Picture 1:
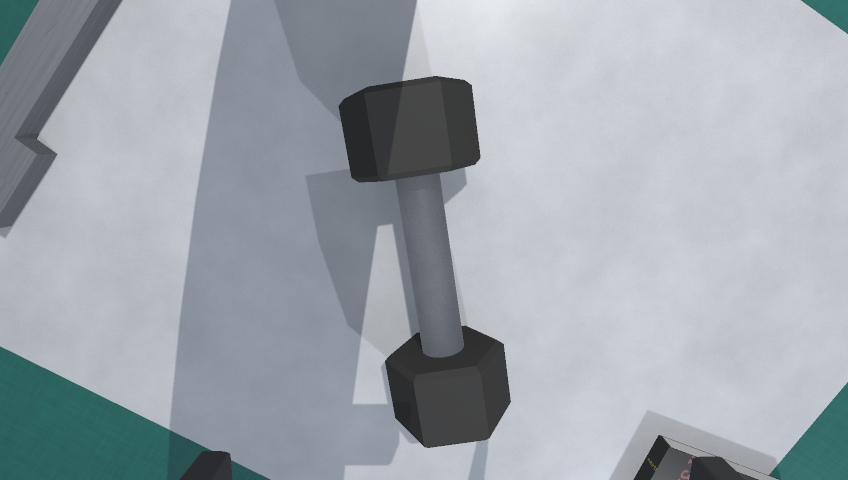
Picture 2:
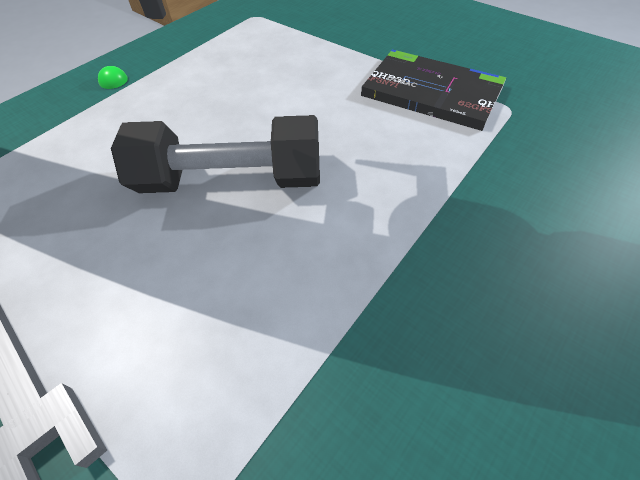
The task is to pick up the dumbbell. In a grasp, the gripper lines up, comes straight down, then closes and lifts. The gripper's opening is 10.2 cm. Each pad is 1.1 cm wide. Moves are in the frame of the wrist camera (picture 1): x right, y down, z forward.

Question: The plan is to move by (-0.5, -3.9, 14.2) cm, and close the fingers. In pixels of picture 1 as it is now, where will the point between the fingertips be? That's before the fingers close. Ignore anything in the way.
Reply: (430, 263)

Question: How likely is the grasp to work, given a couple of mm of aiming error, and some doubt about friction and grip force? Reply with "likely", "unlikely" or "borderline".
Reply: borderline

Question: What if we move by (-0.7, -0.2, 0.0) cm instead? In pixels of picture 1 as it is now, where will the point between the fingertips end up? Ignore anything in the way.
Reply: (431, 463)
